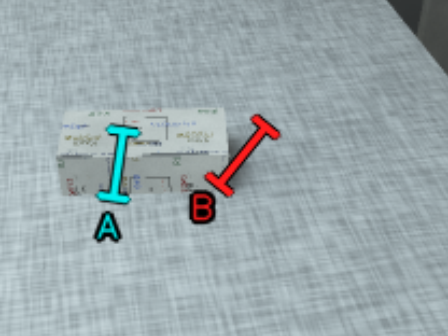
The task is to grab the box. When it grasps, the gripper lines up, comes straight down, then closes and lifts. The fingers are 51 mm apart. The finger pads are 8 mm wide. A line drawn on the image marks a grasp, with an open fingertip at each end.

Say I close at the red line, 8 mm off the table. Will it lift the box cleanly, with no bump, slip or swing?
No
